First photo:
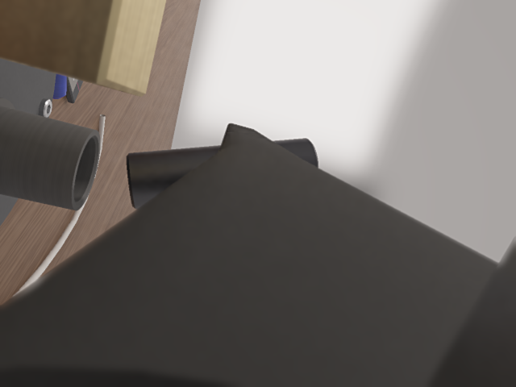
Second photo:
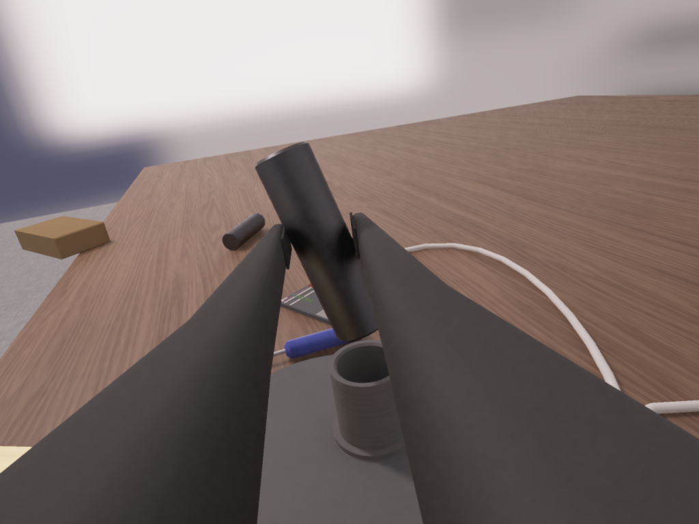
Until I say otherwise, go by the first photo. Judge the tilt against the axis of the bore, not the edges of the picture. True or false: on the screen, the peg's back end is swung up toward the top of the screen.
True
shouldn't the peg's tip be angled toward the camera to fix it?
no
